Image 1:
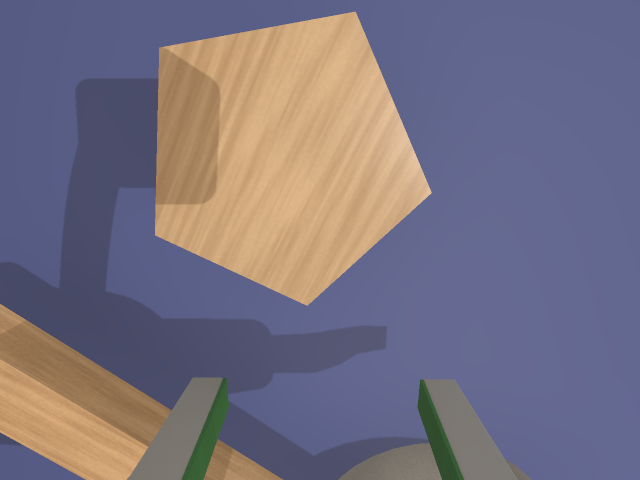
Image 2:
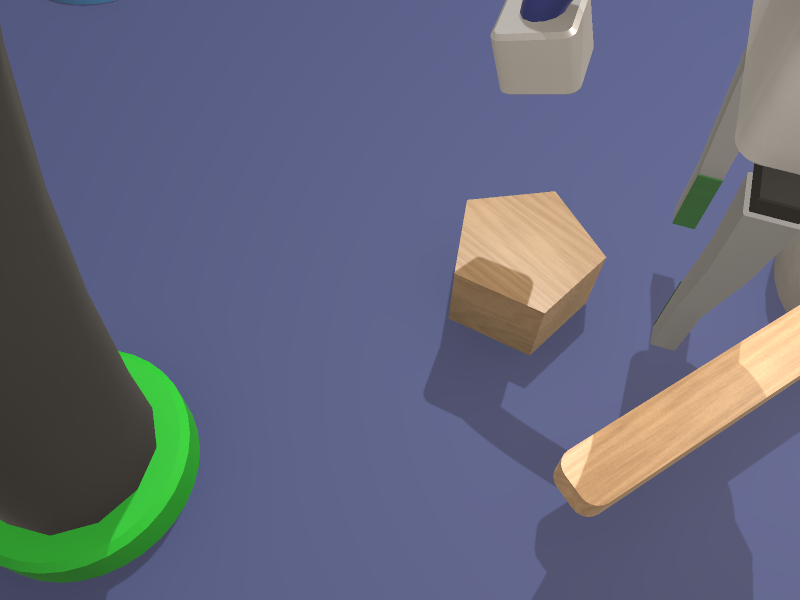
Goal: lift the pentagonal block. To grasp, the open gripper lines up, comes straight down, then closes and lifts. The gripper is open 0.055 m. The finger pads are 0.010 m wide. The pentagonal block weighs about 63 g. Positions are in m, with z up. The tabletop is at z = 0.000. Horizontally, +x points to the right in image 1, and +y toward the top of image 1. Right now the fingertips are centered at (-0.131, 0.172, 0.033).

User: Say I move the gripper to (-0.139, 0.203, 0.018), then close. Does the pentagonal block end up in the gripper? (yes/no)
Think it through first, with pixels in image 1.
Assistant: Open fingertips: (207, 271) and (388, 272)
Their height above the table: 0.018 m
Way in: clear.
The fingers overlap it by 0.019 m from their tips.
They meet a corner or a slope.
That's too steep for friction to hold.
Answer: no

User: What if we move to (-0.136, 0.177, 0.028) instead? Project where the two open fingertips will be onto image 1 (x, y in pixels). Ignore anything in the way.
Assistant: (215, 363) and (399, 365)

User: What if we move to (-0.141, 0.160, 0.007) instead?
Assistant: (221, 368) and (370, 369)

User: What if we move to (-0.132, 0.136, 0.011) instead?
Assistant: (247, 430) and (392, 431)

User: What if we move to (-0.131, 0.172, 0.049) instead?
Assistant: (211, 437) and (435, 440)

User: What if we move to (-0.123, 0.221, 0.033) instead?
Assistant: (245, 227) and (467, 228)
